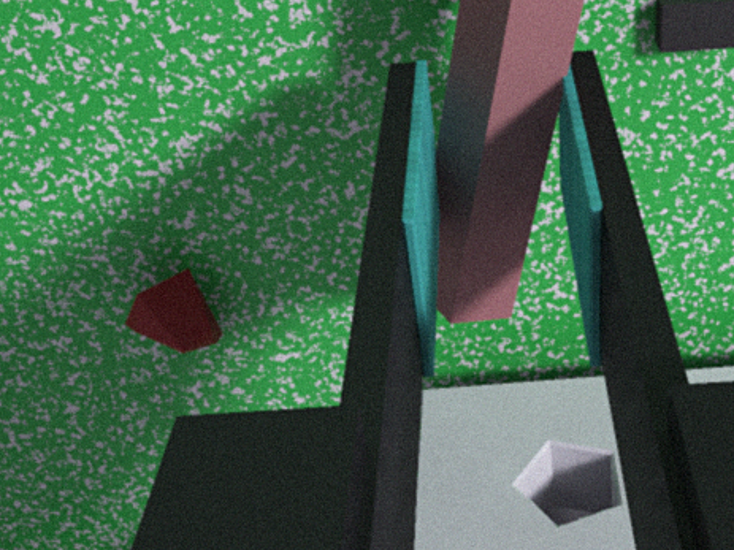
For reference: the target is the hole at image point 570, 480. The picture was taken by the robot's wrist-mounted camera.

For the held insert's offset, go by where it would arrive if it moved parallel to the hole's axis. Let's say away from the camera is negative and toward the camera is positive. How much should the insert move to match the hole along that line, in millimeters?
+11 mm

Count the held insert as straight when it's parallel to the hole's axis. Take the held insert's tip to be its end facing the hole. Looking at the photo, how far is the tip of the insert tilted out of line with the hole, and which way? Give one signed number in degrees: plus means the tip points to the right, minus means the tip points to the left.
-14°

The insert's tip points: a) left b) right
a

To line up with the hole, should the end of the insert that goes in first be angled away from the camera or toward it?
toward

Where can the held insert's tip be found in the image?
(467, 292)

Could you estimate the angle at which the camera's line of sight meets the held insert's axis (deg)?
52°

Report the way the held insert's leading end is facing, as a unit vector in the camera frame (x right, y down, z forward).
[-0.16, 0.84, 0.51]

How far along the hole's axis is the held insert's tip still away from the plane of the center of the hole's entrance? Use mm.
33 mm

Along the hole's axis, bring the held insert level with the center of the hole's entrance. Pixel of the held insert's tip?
(486, 440)

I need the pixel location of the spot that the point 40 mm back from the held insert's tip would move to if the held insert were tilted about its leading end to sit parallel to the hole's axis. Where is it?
(438, 59)
